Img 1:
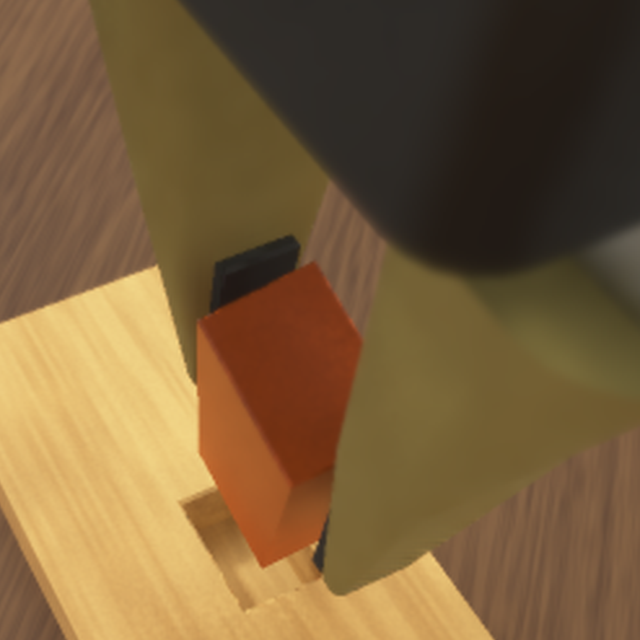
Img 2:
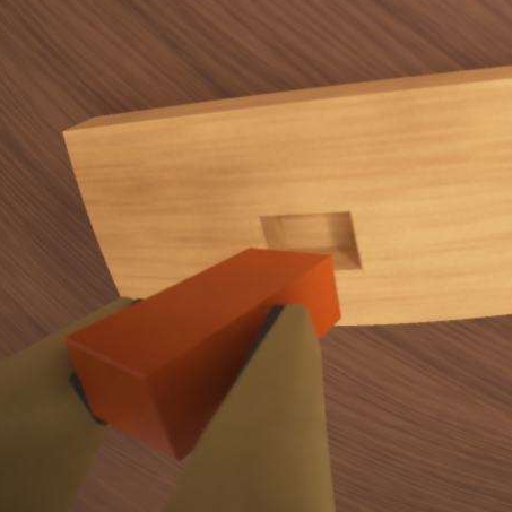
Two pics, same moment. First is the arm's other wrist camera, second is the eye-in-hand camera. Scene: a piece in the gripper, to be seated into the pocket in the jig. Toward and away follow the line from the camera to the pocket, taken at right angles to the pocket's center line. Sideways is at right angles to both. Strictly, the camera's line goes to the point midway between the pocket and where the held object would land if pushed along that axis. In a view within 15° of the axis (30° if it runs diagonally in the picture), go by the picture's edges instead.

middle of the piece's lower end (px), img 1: (270, 489)

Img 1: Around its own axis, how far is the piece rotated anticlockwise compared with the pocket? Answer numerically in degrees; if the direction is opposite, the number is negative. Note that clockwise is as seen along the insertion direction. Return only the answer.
0

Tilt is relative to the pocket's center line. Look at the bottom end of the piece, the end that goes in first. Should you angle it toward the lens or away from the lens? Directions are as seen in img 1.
toward

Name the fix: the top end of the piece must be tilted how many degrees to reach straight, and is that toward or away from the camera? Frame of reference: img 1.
19 degrees away from the camera
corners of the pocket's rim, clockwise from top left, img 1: (181, 503), (261, 469), (329, 571), (245, 609)
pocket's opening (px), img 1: (253, 536)
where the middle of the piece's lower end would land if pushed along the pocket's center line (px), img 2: (310, 249)
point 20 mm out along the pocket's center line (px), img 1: (269, 467)
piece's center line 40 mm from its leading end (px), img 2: (154, 374)
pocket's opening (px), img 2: (309, 245)
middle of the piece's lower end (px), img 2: (294, 281)
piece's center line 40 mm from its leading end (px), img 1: (296, 398)
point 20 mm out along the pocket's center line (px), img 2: (284, 295)
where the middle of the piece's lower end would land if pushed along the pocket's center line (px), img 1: (259, 534)
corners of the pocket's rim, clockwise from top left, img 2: (258, 218), (348, 212), (361, 270), (274, 273)

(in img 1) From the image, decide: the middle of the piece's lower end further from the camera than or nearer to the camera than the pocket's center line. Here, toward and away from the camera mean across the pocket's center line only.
further

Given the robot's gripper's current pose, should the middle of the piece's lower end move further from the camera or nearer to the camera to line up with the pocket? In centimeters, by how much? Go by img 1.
nearer, 0.1 cm

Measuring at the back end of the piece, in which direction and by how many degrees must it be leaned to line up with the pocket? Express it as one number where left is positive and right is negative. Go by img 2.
-19°

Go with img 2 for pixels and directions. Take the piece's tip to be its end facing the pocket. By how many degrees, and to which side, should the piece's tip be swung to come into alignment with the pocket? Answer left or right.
19 degrees, left
